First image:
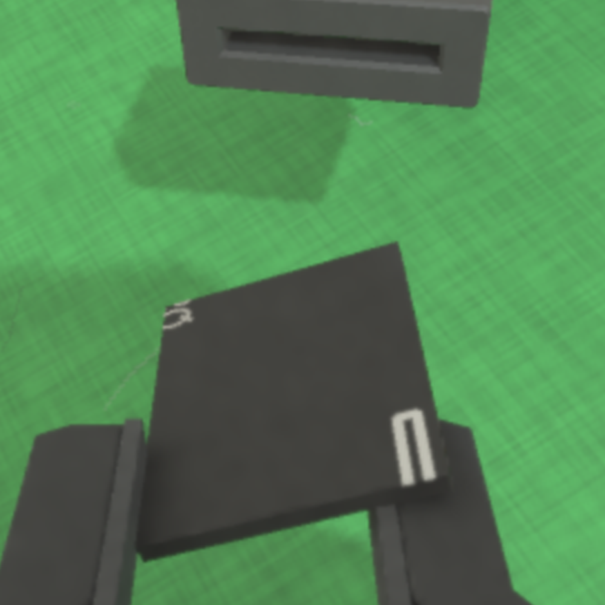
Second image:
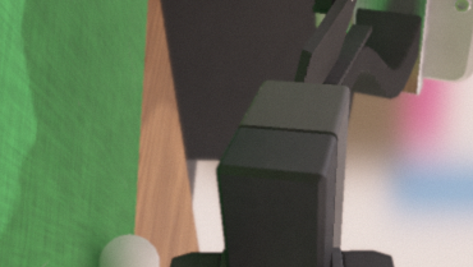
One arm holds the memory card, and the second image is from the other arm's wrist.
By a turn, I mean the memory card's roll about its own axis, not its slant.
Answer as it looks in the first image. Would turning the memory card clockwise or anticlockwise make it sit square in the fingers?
clockwise
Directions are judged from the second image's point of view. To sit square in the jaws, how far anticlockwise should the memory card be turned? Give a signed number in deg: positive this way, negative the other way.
17
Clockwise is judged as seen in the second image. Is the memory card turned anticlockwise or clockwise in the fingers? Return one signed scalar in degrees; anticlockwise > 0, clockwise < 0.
-17
